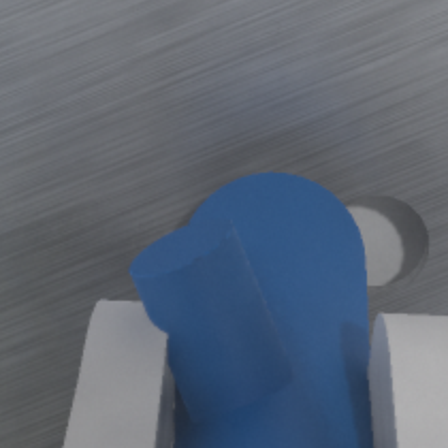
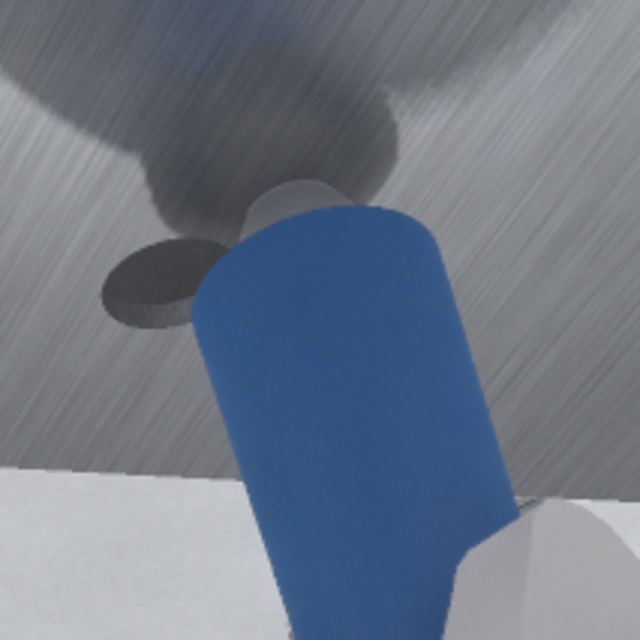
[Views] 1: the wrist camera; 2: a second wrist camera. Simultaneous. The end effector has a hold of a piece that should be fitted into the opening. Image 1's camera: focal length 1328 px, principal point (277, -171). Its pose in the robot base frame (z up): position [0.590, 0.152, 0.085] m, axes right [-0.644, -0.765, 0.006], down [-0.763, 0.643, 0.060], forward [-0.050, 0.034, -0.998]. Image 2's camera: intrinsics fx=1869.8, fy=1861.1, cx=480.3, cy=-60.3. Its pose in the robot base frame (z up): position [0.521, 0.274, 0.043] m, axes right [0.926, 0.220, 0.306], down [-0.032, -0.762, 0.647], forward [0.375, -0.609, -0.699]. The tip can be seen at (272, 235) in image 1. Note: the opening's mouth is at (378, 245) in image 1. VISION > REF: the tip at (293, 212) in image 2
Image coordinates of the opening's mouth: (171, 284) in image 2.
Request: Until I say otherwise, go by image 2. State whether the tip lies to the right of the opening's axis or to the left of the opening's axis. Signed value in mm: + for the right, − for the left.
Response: 9
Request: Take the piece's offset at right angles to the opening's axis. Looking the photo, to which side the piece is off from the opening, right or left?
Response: Right
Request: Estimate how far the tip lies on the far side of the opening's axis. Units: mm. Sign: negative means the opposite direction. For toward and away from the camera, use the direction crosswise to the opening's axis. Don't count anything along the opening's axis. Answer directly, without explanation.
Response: -4
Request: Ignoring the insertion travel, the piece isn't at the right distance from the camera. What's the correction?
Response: Move it farther from the camera.
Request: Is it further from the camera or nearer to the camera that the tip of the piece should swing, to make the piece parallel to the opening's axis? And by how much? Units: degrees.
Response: 0°
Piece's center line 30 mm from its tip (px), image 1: (273, 390)
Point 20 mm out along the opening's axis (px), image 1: (399, 340)
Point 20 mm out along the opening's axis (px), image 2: (234, 540)
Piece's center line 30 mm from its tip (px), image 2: (420, 614)
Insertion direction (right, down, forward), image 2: [-0.31, -0.65, 0.70]
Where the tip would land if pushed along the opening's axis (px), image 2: (291, 206)
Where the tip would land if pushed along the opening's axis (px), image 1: (272, 233)
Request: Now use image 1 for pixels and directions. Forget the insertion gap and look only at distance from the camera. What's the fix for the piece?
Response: Move it away from the camera.
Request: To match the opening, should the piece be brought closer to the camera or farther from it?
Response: Farther
